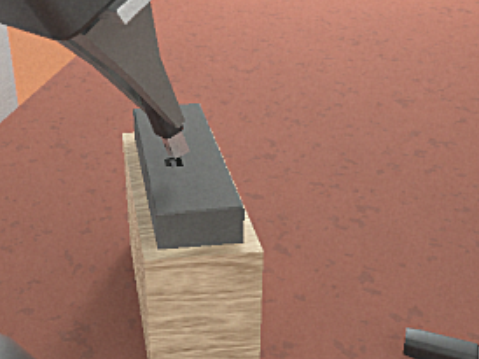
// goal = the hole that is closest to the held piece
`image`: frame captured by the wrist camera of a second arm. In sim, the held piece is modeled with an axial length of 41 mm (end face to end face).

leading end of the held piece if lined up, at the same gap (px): [172, 146]
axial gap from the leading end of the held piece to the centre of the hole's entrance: 8.4 mm
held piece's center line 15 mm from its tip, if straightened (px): [177, 123]

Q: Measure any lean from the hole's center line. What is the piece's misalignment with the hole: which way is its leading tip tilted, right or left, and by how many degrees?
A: Right, 17 degrees

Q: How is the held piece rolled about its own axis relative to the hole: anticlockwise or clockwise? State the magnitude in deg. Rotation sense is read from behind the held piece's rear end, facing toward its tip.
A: Can't tell exactly from this view: somewhere between 9 degrees anticlockwise and 54 degrees anticlockwise. I'd look again from closer, or from another side.

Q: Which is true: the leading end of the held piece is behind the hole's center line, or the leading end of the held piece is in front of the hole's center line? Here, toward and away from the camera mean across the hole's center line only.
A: in front

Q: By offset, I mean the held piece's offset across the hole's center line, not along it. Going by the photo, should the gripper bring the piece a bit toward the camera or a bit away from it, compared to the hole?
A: A bit away from the camera, 6.4 mm.
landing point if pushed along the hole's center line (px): [178, 169]
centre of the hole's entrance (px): [173, 162]
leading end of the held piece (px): [178, 153]
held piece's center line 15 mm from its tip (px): [167, 125]
